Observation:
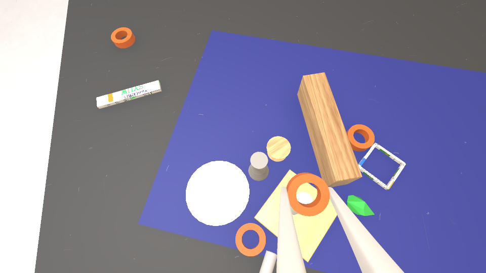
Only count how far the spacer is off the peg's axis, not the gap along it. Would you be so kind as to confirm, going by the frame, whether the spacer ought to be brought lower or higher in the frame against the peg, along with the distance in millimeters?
Lower, 5 mm
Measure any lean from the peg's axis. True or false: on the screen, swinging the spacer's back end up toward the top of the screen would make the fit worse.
False
